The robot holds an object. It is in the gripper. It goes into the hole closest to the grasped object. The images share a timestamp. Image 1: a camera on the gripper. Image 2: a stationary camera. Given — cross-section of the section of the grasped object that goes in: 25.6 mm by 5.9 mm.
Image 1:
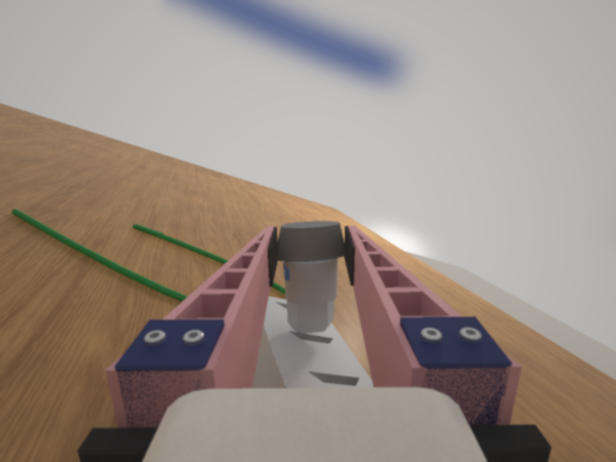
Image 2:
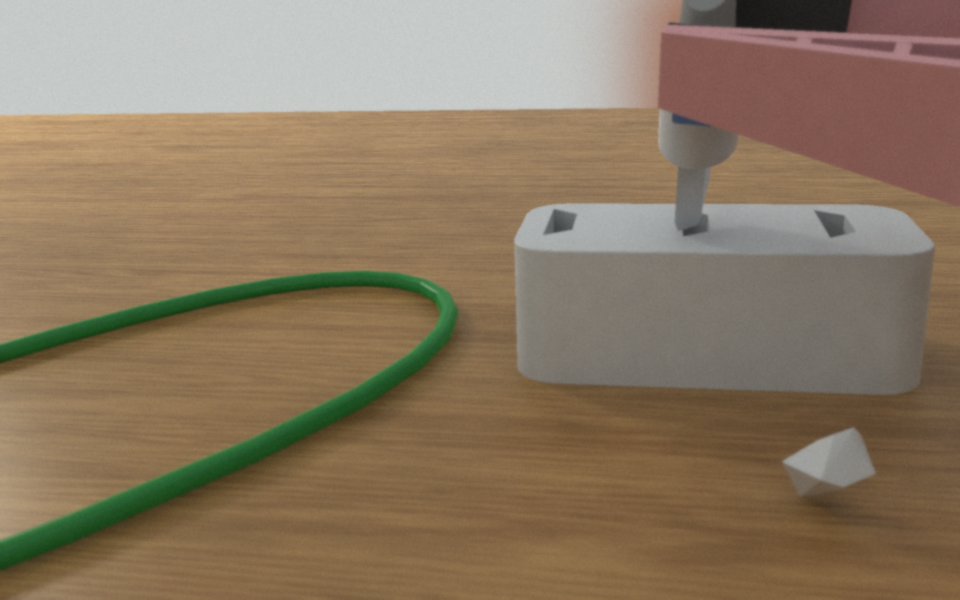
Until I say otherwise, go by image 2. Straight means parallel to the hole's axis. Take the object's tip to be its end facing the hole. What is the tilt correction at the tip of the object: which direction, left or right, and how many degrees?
Right, 2°
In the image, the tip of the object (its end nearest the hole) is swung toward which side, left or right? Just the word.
left
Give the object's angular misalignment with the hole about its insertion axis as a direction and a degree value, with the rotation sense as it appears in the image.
clockwise 8 deg
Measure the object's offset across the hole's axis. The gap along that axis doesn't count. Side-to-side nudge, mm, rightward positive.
0.9 mm
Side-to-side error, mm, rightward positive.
-0.9 mm
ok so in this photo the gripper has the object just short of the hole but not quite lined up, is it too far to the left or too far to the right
too far to the left
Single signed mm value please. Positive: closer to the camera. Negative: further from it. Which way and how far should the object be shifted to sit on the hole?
-2.0
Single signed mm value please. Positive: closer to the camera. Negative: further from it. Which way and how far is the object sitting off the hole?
2.0
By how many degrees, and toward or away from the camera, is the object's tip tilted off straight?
21 degrees, away from the camera.
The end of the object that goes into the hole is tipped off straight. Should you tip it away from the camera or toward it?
toward
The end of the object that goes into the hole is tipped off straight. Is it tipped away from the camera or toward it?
away
